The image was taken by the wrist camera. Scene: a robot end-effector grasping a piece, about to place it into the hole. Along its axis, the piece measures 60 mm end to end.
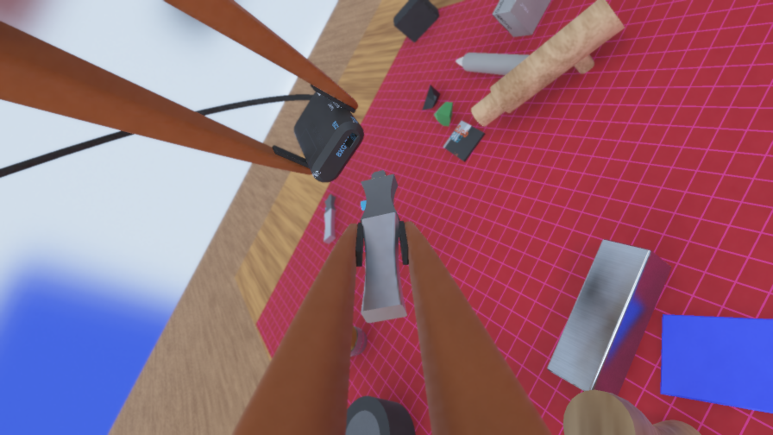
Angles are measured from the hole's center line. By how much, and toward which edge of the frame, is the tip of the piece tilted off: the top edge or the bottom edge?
11° toward the top edge
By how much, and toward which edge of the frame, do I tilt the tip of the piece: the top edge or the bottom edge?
11° toward the bottom edge
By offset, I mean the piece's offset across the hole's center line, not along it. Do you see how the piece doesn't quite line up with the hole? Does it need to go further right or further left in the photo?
It needs to go further left.
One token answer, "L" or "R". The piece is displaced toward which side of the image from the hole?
R
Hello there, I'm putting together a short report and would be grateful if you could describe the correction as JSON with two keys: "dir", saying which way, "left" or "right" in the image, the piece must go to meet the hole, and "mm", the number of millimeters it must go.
{"dir": "left", "mm": 5}
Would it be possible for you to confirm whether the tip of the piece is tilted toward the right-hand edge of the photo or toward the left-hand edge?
It is tilted toward the right-hand edge.
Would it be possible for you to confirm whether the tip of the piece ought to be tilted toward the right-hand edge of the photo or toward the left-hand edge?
It ought to be tilted toward the left-hand edge.
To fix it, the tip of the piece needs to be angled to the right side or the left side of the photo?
It needs to be angled to the left side.
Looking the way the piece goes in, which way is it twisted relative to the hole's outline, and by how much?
Clockwise, 35°
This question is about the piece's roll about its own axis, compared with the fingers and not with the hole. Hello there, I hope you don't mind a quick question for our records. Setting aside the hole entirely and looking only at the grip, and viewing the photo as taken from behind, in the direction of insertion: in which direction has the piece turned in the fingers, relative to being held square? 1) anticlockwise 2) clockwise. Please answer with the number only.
1
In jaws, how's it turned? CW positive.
-15°
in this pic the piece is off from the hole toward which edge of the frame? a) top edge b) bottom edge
b
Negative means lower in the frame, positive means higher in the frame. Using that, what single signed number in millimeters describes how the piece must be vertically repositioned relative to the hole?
+5 mm
